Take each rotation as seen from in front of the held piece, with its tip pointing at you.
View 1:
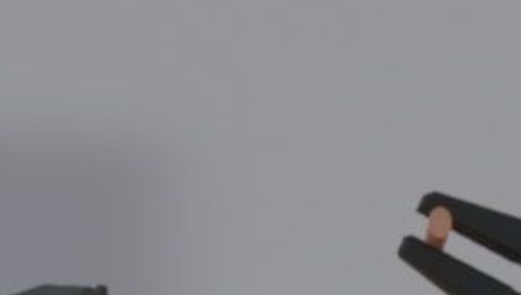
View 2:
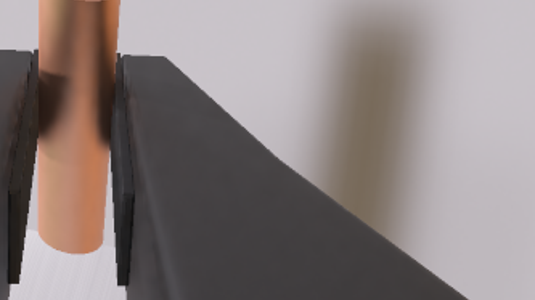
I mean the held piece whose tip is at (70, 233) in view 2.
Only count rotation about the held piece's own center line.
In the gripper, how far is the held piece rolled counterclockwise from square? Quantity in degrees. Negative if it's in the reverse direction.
25
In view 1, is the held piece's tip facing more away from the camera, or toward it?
Toward
